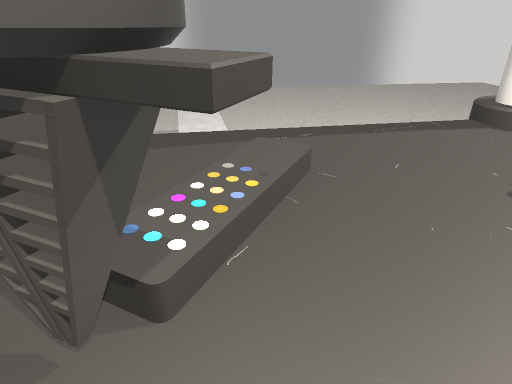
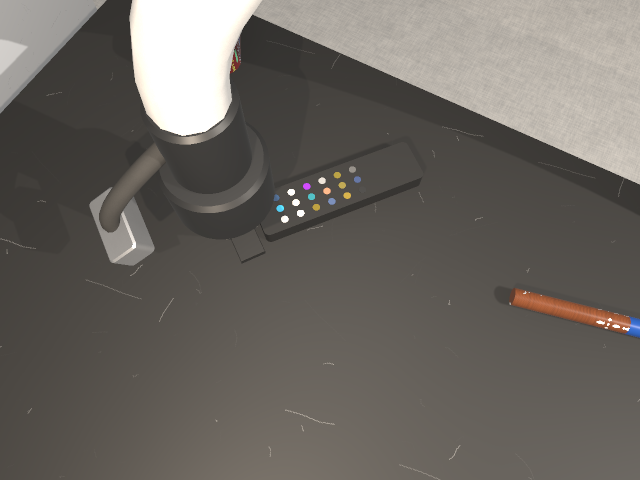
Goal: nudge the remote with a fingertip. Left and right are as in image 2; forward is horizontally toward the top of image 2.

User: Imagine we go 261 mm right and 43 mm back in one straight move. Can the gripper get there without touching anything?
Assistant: No.
